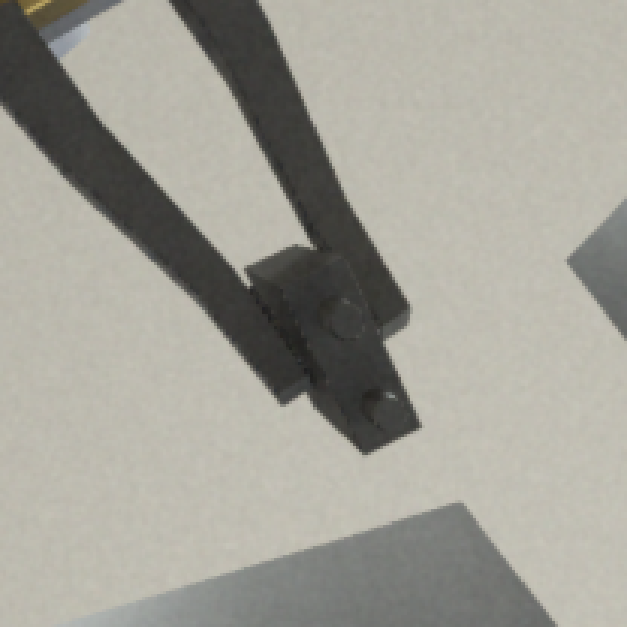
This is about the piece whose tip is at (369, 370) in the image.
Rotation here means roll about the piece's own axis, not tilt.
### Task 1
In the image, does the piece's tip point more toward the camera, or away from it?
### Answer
Toward
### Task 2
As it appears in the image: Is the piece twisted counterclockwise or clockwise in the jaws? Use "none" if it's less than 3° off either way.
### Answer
Clockwise
